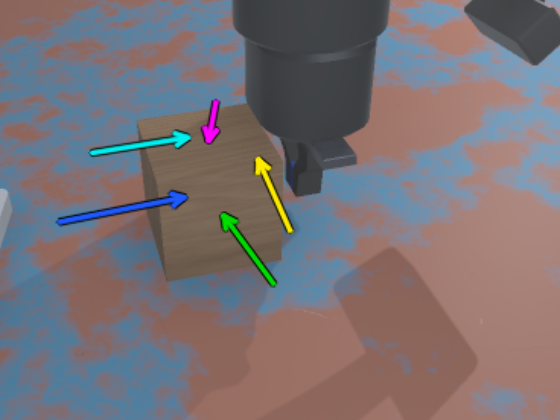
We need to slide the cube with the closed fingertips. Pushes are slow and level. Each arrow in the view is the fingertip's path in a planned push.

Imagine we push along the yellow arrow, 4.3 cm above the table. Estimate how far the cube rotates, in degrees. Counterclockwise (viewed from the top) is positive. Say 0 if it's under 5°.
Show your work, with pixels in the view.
The push goes from [290, 230] to [258, 159].
In the view, it goes mostly up.
The center of mass is at [208, 189]. Projected to the push's height, it's at [207, 168].
The push's line passes right of the center of mass.
Pushing up, right of the center of mass, turns it counterclockwise.
Answer: 41
